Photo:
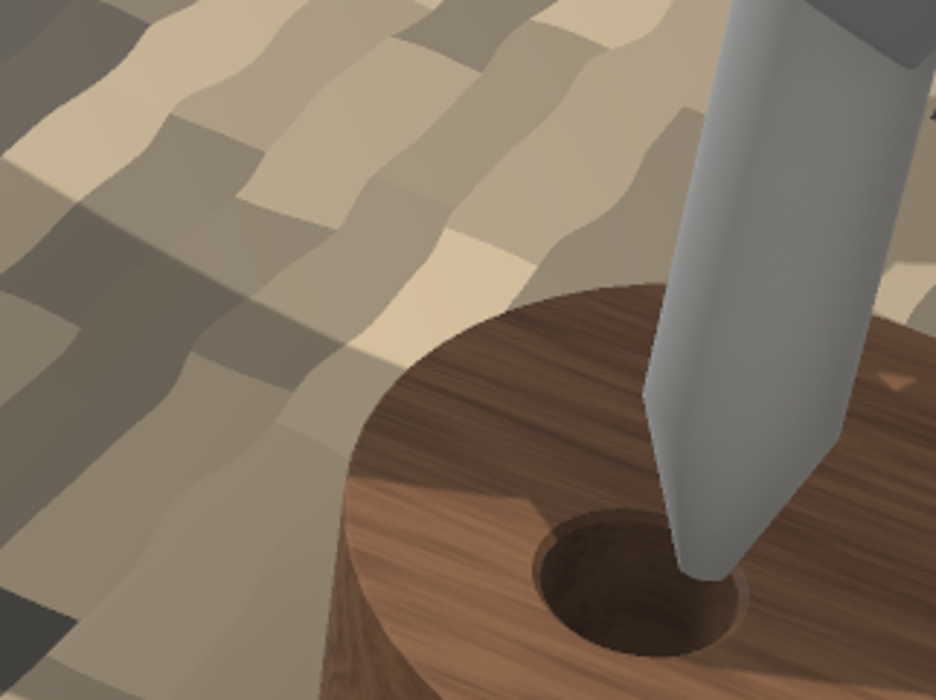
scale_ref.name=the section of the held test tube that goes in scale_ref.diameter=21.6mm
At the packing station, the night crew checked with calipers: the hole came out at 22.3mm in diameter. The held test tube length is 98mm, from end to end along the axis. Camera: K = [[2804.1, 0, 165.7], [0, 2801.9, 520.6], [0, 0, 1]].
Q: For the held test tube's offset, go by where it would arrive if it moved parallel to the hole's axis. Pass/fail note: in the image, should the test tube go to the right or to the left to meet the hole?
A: To the left

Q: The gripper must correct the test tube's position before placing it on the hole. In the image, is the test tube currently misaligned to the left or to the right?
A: To the right

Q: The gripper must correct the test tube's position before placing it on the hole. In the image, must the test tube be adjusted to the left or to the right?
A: To the left

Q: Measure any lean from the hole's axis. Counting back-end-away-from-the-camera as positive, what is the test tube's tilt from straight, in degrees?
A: 17 degrees

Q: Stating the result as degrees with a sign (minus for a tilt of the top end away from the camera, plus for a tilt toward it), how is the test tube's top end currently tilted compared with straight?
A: -17°

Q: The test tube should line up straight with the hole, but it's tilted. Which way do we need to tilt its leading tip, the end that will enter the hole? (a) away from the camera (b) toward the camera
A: a

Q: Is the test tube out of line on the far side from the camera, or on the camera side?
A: On the far side from the camera, 3.0 mm.

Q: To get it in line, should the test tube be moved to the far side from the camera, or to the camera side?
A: To the camera side, 3.0 mm.

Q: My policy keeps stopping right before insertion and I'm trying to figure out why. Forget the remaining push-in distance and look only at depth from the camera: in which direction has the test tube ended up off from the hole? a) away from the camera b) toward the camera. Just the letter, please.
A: a
